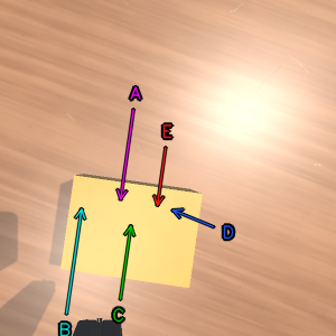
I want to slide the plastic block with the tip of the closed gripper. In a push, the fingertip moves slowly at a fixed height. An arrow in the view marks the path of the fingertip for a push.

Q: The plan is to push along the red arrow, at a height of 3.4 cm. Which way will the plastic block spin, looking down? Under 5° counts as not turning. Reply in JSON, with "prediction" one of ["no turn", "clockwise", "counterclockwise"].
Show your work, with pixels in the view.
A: The push goes from (165, 147) to (157, 205).
In the view, it goes mostly down.
The center of mass is at (131, 225).
The push's line passes right of the center of mass.
Pushing down, right of the center of mass, turns it clockwise.
Answer: {"prediction": "clockwise"}
